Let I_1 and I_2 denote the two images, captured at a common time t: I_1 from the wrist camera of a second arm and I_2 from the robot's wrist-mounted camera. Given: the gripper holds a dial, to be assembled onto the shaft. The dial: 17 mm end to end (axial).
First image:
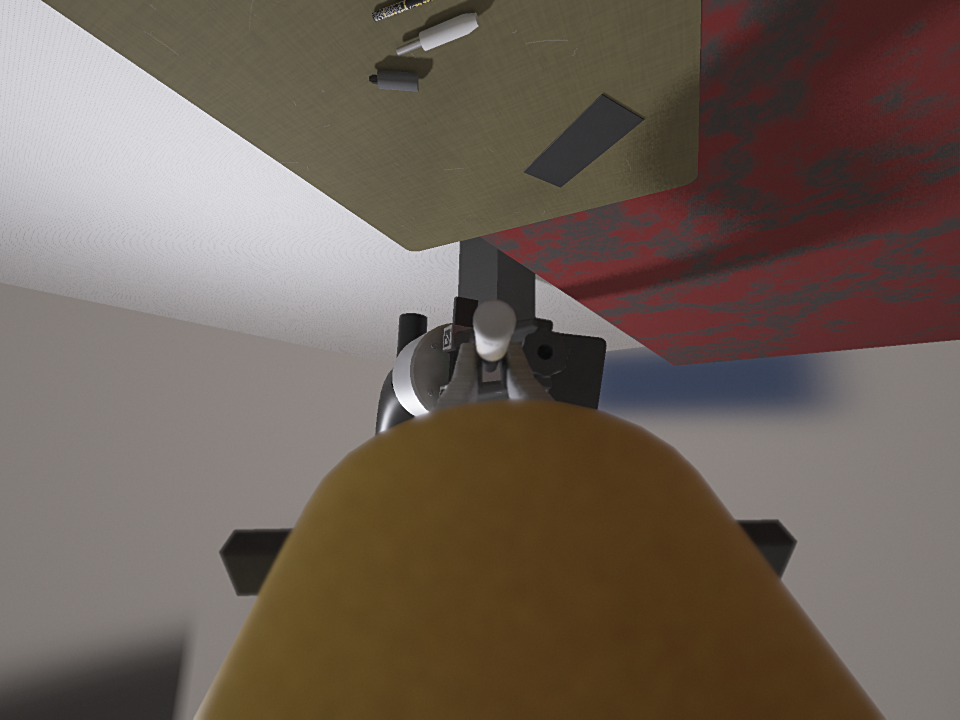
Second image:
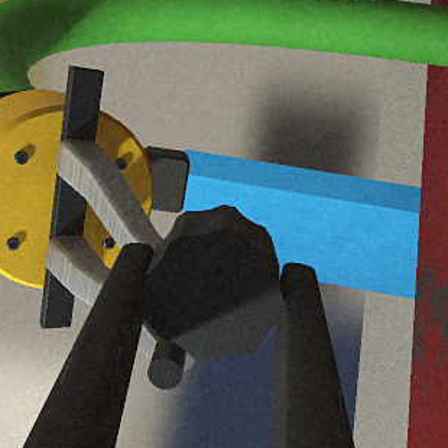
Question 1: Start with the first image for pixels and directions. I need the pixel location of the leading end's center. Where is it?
[545, 352]
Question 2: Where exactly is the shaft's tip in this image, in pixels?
[489, 364]
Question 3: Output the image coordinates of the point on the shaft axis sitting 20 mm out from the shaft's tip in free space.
[489, 369]
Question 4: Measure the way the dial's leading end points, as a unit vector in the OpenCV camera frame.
[-0.02, -0.12, -0.99]
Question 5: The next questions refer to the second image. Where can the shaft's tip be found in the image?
[164, 374]
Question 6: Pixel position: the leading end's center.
[215, 263]
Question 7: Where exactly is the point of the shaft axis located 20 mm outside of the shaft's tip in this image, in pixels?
[150, 433]
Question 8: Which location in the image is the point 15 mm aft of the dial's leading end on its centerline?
[214, 292]
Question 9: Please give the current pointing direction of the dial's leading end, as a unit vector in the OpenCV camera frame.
[0.06, -0.26, 0.96]
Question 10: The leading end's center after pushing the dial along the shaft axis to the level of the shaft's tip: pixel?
[215, 261]
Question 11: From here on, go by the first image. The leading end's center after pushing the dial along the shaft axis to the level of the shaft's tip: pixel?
[545, 351]
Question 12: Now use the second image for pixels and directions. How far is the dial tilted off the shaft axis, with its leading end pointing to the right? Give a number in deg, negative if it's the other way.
-2
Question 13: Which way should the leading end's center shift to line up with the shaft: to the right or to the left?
Left
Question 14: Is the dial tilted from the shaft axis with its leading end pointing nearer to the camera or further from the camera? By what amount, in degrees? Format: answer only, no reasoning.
0°
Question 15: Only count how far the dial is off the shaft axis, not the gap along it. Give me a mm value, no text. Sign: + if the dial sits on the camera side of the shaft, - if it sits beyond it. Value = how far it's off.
26.6
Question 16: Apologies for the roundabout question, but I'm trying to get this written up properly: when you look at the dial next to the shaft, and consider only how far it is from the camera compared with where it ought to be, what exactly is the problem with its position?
It's too close to the camera
